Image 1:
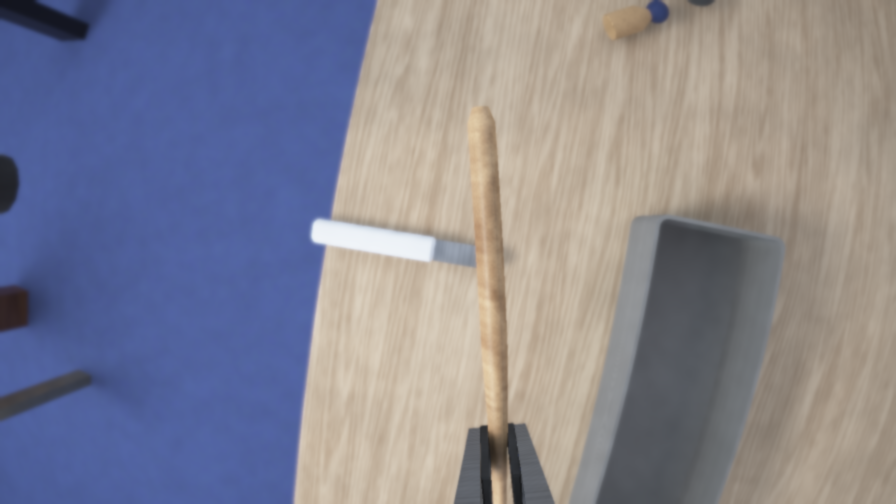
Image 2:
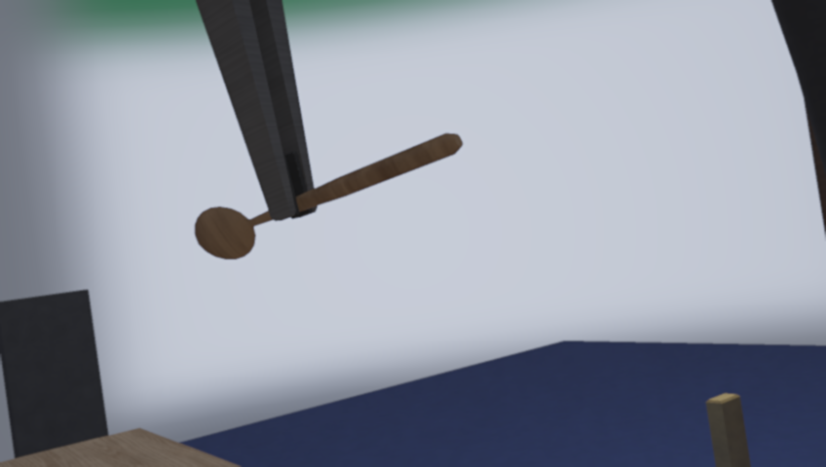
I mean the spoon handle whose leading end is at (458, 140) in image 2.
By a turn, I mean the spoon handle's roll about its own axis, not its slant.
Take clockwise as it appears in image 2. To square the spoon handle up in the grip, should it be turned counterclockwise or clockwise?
Clockwise

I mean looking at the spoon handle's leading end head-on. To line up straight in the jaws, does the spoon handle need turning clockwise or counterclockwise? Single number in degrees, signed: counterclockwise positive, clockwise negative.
-24.4
